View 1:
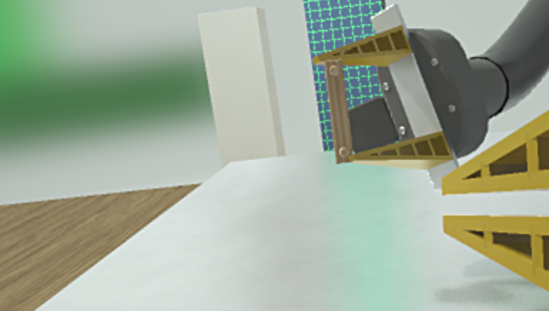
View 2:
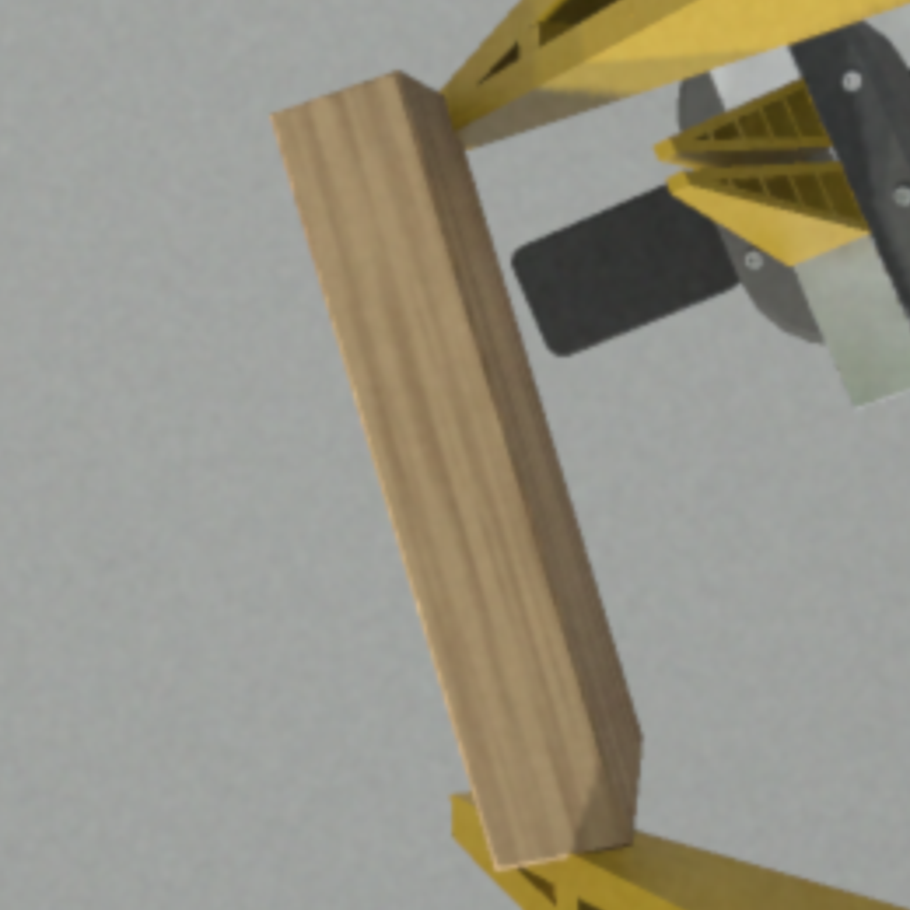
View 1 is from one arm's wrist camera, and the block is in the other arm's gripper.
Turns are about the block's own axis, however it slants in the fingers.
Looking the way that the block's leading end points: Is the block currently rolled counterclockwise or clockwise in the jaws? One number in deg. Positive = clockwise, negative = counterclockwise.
-13.4
